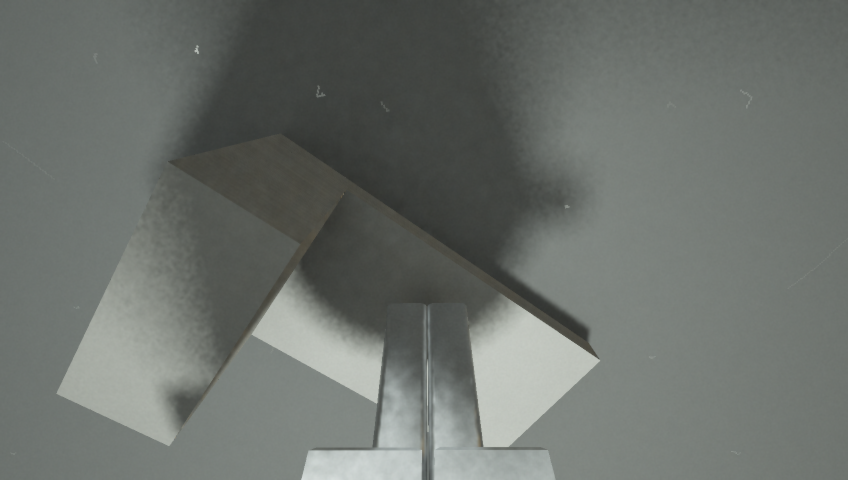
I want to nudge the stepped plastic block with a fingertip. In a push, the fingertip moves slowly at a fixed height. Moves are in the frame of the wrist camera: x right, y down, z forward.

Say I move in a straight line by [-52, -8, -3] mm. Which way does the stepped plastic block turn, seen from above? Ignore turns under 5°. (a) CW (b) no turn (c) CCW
b
